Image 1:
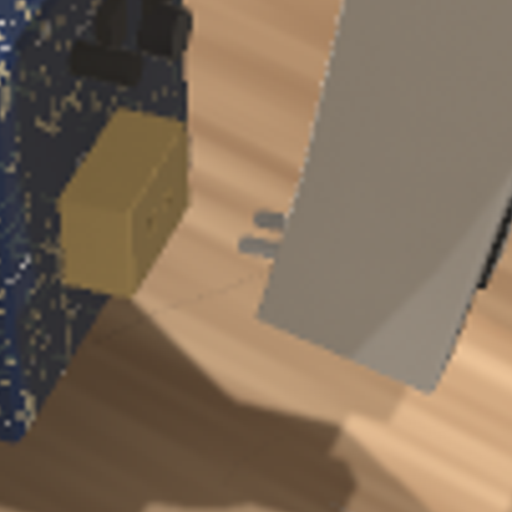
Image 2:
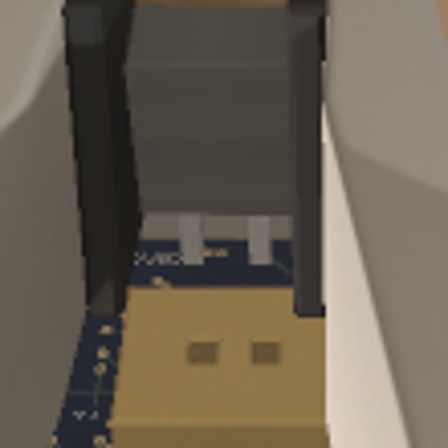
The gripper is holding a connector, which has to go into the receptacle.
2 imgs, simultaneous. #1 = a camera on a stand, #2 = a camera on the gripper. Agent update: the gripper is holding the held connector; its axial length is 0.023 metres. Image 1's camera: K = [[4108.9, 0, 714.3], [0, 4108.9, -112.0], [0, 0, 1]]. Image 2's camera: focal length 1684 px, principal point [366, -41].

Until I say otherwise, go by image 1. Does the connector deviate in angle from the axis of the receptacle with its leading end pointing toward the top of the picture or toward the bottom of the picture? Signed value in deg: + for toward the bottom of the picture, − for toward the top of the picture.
0

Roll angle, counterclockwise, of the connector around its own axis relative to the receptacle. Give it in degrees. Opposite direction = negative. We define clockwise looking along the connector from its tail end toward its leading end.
0

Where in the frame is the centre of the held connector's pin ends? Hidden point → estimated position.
[248, 230]

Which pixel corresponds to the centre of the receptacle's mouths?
[160, 210]

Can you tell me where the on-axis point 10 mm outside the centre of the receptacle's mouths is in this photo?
[237, 227]

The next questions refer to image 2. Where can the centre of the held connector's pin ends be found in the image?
[227, 257]

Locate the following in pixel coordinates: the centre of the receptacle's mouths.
[234, 350]

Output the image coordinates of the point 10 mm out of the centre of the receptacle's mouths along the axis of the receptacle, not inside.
[228, 270]

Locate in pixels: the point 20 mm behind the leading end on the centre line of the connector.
[214, 68]

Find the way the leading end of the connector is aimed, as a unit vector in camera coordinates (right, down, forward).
[-0.01, 0.76, 0.65]

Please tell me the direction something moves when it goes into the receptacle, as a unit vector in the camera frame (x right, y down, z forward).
[0.00, 0.76, 0.64]

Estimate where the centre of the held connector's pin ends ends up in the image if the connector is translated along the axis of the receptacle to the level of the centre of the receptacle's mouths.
[234, 349]

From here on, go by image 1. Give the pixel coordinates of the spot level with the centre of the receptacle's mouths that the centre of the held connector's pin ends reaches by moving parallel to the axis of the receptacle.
[160, 211]

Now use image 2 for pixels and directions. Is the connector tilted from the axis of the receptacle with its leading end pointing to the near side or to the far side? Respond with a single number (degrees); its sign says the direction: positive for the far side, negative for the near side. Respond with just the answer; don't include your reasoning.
0

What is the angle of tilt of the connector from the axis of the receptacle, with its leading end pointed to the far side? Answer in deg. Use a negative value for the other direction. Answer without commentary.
0
